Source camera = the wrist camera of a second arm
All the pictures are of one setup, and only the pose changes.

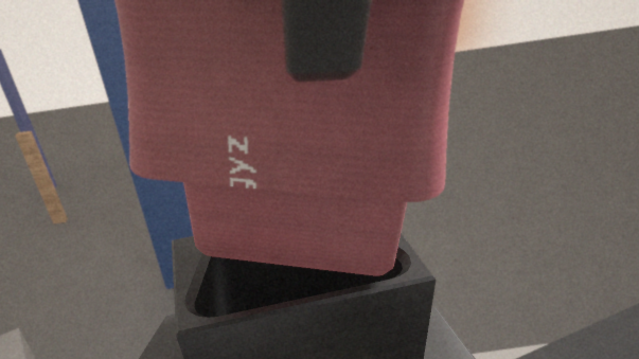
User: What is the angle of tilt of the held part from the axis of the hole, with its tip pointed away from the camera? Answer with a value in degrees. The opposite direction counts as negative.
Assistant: +4

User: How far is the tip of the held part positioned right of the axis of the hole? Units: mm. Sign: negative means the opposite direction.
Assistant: +1.2

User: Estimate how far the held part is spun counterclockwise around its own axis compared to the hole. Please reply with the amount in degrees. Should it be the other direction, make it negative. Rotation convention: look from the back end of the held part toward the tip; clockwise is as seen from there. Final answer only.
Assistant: -23
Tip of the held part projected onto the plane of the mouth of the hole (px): [298, 254]

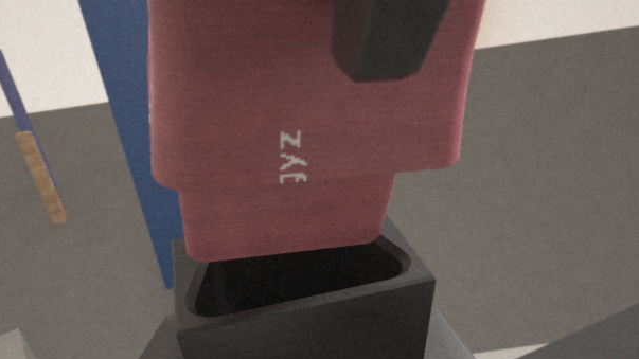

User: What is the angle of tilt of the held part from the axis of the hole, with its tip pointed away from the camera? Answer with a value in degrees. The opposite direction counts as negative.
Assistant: +6

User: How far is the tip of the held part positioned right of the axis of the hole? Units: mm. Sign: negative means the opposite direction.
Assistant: -1.2

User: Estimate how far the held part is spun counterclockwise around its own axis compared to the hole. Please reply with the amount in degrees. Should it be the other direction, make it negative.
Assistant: 0
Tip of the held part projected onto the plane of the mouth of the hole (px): [281, 248]

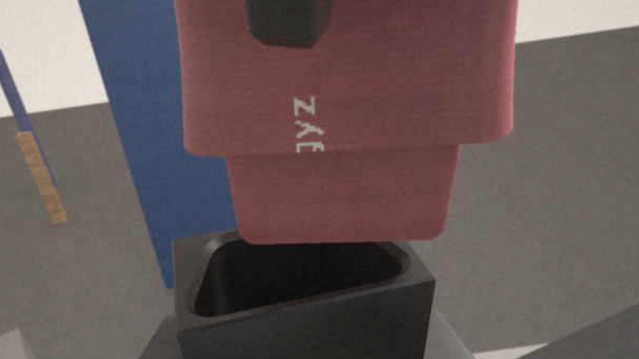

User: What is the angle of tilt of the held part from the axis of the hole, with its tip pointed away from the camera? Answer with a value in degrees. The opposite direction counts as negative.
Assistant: +2

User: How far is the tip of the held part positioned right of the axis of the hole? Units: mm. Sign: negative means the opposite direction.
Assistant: +6.8

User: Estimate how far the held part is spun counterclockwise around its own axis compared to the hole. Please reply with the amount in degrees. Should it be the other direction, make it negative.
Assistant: -17
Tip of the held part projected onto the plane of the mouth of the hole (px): [338, 245]

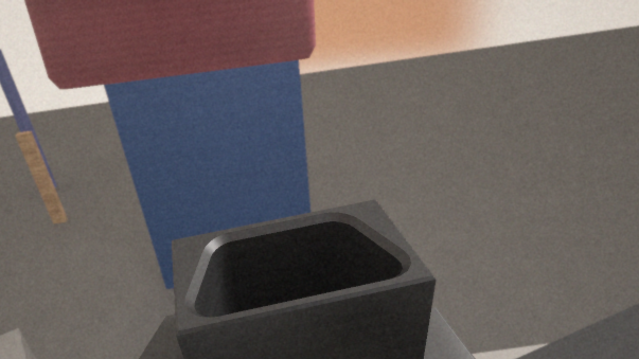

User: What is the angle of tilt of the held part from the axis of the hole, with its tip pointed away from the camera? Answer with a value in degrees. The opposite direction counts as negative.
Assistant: -10

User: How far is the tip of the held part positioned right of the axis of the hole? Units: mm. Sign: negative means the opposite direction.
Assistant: -8.6

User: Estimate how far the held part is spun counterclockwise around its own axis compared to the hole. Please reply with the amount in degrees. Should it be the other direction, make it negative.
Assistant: +1
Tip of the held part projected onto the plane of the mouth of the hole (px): [227, 261]

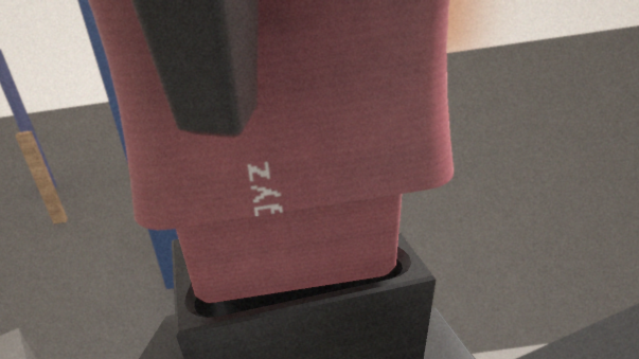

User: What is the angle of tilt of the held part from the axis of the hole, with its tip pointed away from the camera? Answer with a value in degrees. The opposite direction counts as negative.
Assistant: 0

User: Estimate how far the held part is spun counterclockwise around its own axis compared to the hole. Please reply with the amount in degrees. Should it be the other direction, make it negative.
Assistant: -5
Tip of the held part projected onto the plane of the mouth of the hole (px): [291, 266]

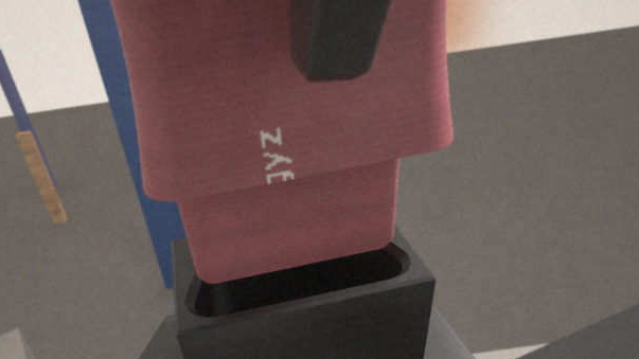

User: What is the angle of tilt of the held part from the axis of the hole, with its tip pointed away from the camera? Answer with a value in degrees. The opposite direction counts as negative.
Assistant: 0

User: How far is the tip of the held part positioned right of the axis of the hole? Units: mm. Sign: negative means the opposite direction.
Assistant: 0.0

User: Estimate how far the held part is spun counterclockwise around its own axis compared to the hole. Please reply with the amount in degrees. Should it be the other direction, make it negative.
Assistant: 0
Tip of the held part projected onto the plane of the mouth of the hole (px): [290, 256]

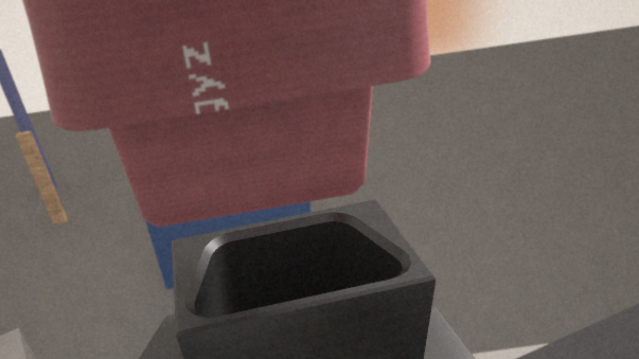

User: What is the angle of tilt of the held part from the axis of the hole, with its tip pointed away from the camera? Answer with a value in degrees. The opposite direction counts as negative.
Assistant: +8

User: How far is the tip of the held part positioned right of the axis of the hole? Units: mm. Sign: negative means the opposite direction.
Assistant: -3.9

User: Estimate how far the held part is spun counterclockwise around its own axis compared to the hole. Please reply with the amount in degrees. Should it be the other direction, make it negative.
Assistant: -3
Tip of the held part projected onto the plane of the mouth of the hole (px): [262, 261]

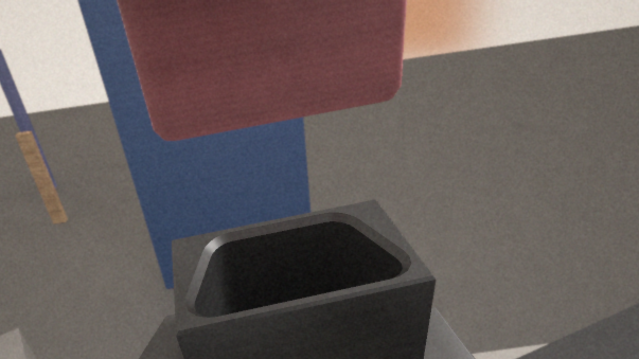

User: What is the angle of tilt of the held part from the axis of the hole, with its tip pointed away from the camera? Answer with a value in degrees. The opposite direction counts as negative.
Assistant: 0

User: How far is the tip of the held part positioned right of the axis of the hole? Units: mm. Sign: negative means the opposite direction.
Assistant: -0.4

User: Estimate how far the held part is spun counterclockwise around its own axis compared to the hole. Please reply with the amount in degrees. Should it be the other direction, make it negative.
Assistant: 0
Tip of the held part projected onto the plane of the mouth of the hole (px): [287, 256]
